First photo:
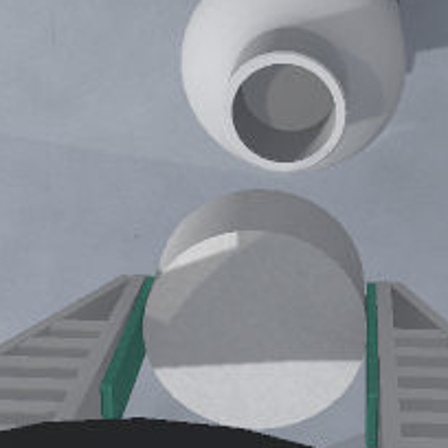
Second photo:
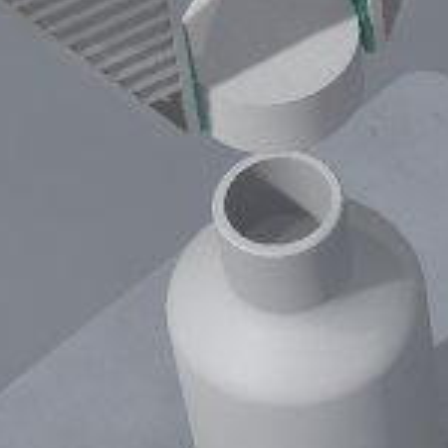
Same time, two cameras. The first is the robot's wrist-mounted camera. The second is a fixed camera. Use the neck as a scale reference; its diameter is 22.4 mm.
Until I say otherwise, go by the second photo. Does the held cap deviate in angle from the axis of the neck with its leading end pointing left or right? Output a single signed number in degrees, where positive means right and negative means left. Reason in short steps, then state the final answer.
Leading end at (275, 84)
10 mm back along its center line: (270, 45)
If it were straight, that would be at (269, 46)
The difference has a component of 1.5 px right
At about 6.39 px/mm, that's 1.5 / 6.39 = 0.2 mm
Its back end leans asin(0.2 / 10) = 1° that way, so its leading end points left
Answer: -1

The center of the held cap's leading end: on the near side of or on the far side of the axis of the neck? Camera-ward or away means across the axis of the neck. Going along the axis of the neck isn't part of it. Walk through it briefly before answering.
The second photo: leading end at (275, 84), neck at (277, 200)
The first photo: leading end at (261, 282), neck at (283, 113)
Let g be the gap along the axis, d the offset away from the second photo's camera, and s the offset to the right in the second photo
s ≈ 2.9 mm
In the second photo it looks 18.4 mm out along the axis: 0.59 g + 0.81 d = 18.4
In the first photo it looks 23.4 mm out along the axis: 0.32 g - 0.94 d + 0.13 s = 23.4
Solving: g = 44.2 mm, d = -9.5 mm
Answer: near side
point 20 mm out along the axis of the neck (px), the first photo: (275, 154)
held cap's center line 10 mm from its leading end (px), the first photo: (256, 319)
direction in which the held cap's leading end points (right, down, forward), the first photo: [0.00, -0.29, 0.96]
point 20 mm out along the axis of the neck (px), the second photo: (265, 131)
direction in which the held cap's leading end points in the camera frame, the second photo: [0.12, 0.61, 0.78]
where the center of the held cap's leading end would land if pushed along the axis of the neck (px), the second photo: (302, 242)
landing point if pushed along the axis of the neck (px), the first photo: (282, 165)
